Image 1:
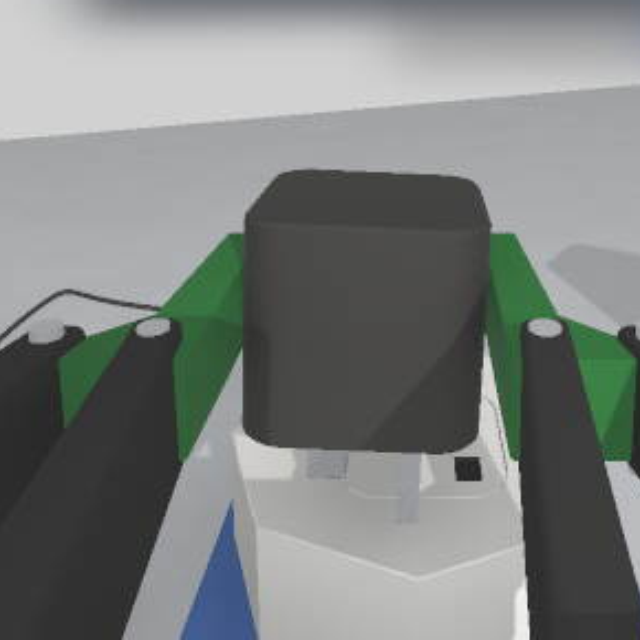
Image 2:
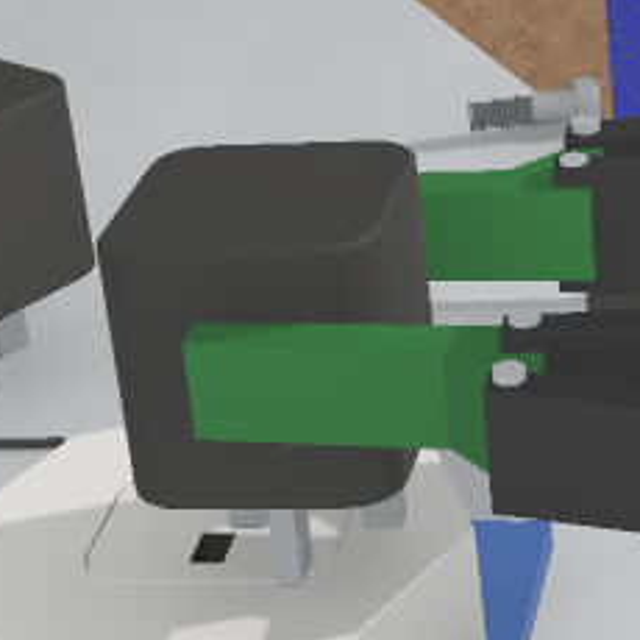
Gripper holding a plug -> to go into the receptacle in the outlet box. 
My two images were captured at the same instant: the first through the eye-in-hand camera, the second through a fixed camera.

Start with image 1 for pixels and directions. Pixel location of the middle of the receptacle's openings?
(423, 438)

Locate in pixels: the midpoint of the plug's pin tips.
(362, 475)

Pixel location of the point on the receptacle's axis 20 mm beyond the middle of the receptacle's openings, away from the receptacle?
(423, 357)

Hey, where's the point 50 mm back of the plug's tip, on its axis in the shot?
(371, 244)

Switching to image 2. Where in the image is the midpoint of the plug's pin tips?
(306, 551)

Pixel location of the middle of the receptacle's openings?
(223, 524)

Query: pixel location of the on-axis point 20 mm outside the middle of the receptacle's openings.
(206, 416)

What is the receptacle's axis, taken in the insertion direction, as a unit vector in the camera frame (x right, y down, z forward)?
[0.10, 0.86, 0.50]

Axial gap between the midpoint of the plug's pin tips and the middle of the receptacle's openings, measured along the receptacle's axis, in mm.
2.6 mm

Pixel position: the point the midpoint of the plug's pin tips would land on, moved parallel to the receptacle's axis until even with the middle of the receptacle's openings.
(308, 565)

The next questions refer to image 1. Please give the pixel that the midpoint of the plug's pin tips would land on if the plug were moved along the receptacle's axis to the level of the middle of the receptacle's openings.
(362, 486)

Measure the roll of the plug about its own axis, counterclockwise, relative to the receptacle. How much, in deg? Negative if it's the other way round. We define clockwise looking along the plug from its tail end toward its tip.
0

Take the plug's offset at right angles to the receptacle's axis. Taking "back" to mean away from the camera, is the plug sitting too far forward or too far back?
too far forward

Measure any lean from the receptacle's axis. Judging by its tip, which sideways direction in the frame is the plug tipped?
Left

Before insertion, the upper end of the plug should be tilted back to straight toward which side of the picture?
Left

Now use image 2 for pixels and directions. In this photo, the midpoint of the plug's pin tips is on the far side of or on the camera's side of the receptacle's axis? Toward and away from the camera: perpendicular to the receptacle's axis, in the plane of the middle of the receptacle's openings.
Camera's side

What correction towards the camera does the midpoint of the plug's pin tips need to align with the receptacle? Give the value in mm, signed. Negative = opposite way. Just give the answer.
-17.2
